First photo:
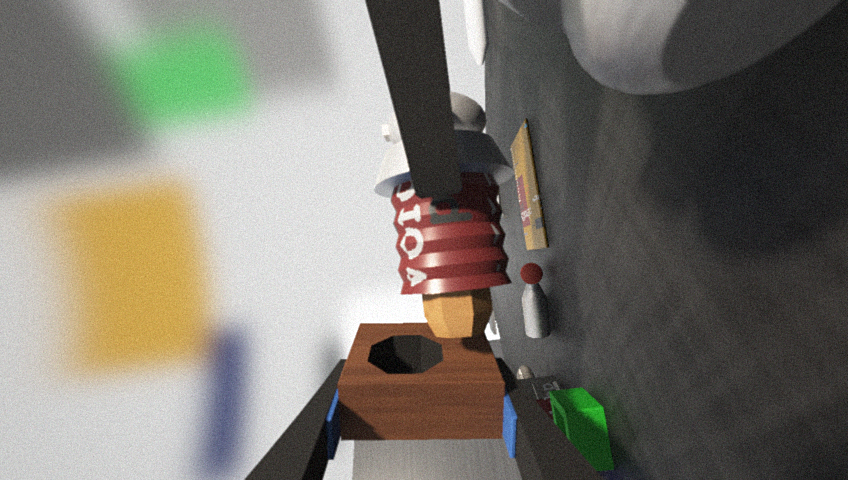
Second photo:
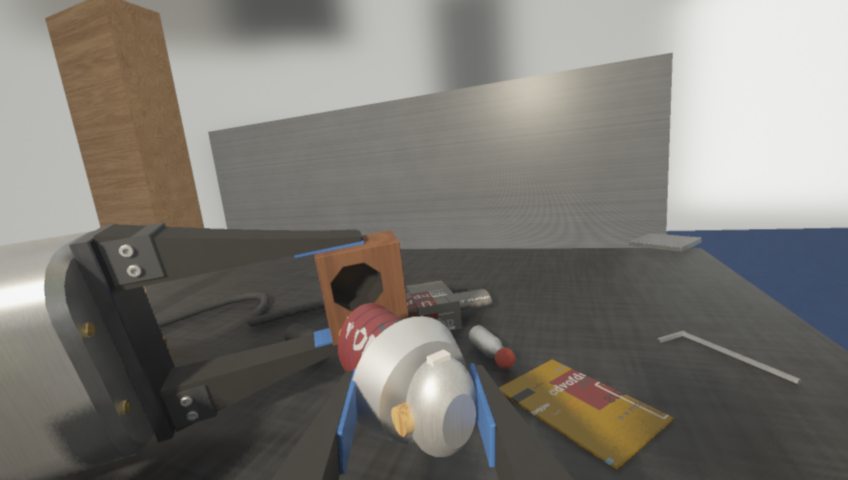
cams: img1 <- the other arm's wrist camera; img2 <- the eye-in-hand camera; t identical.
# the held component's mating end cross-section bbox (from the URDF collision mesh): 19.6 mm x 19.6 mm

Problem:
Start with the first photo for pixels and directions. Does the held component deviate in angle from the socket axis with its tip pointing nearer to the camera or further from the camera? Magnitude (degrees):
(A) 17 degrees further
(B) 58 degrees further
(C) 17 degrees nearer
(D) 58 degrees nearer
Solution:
C
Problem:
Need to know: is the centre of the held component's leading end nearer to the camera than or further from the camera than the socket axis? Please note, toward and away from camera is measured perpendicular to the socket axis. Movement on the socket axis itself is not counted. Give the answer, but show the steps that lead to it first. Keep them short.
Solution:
The first photo: tip at [460, 332], socket at [405, 352]
The second photo: tip at [356, 330], socket at [357, 287]
Let g be the gap along the axis, d the offset away from the first photo's camera, and s the offset to the right in the first photo
s ≈ 16.3 mm
In the first photo it looks 5.0 mm out along the axis: 0.87 g + 0.5 d - 0.04 s = 5.0
In the second photo it looks -5.9 mm across the axis (right is positive): 0.99 d - 0.14 s = -5.9
Solving: g = 8.6 mm, d = -3.7 mm
So: Nearer
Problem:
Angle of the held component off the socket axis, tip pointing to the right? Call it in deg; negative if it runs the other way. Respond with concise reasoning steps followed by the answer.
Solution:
Tip at [460, 332]
30 mm back along its center line: [448, 231]
If it were straight, that would be at [461, 231]
The difference has a component of 11.2 px to the left
At about 3.49 px/mm, that's 11.2 / 3.49 = 3.2 mm
Its back end leans asin(3.2 / 30) = 6° that way, so its tip points to the right
So: 6
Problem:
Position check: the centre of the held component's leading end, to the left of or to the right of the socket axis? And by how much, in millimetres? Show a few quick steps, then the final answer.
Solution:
Tip at [460, 332], socket at [405, 352]
Gap along the axis ≈ 8.6 mm
Pushed straight in, it lands at [460, 359]
Its miss has a component of 54.1 px to the right
Scale that way ≈ 3.31 px/mm
Offset = 54.1 / 3.31 = 16.3 mm
So: Right, 16.3 mm
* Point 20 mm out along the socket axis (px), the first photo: [404, 291]
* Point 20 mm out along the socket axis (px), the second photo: [364, 308]
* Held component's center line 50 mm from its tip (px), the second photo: [418, 385]
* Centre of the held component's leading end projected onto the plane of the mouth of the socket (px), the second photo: [353, 320]
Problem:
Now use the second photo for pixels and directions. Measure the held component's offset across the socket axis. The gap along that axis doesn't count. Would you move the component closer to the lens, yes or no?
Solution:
Yes
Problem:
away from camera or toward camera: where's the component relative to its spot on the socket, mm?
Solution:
away from camera, 15.9 mm
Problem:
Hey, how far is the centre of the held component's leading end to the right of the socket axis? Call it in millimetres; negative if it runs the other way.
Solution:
-5.3
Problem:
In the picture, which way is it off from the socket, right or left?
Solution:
left
